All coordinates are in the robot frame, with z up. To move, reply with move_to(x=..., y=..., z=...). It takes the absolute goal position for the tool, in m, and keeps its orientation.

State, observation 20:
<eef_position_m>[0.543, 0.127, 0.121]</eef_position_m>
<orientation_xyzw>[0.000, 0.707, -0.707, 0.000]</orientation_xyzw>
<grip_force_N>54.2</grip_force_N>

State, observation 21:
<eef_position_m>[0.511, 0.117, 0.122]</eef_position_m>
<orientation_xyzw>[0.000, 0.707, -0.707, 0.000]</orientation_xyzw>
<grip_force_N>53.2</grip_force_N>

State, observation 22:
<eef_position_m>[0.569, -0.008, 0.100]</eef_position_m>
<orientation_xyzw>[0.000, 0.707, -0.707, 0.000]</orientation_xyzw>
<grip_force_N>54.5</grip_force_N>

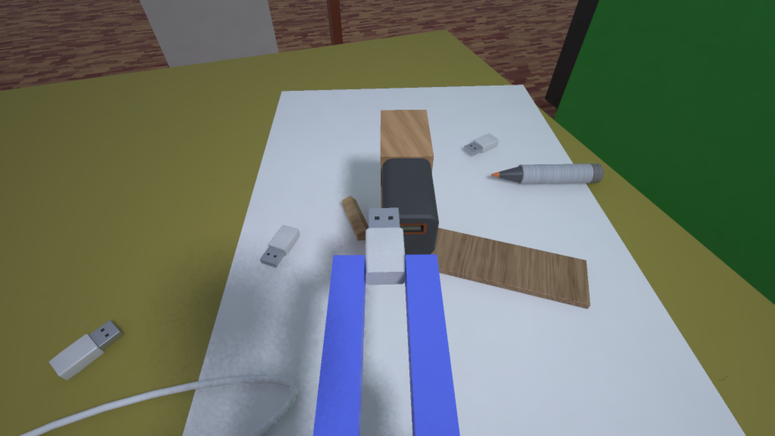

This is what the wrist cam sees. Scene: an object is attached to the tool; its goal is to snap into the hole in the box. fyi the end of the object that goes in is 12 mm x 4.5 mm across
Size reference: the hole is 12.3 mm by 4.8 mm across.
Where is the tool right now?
[0.569, -0.008, 0.100]

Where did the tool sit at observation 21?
[0.511, 0.117, 0.122]
